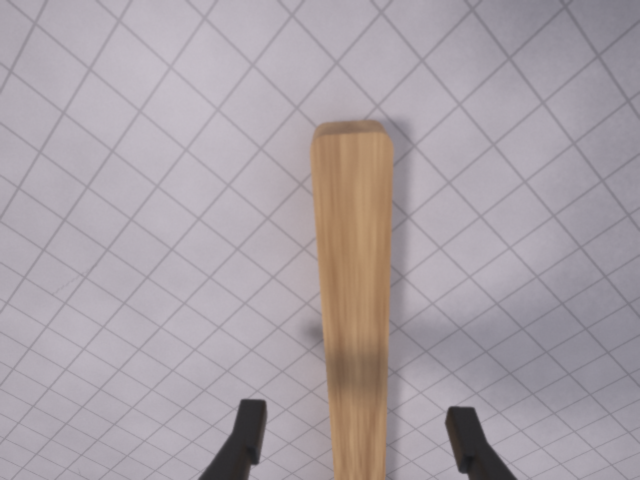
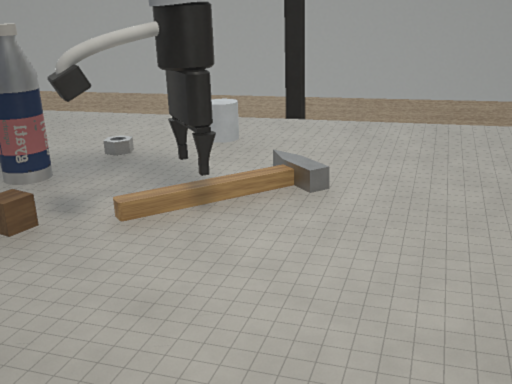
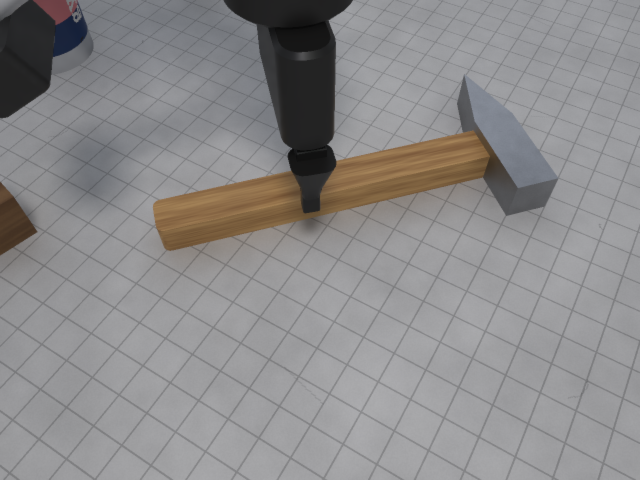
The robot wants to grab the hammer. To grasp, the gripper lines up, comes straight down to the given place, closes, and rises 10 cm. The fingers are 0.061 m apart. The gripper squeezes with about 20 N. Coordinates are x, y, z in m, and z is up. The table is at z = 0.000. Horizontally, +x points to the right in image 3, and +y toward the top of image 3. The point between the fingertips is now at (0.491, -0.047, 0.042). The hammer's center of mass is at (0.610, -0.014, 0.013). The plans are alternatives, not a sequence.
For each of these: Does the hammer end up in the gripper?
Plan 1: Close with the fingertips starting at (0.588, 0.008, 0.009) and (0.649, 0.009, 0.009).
Yes.
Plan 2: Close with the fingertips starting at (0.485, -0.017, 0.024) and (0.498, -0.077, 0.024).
No.
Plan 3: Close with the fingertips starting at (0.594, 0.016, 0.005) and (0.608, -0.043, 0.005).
Yes.
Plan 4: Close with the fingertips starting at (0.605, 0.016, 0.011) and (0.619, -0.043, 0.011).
No.
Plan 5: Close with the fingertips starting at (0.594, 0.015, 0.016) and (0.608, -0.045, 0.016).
Yes.
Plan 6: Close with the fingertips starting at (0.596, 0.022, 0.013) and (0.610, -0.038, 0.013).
Yes.
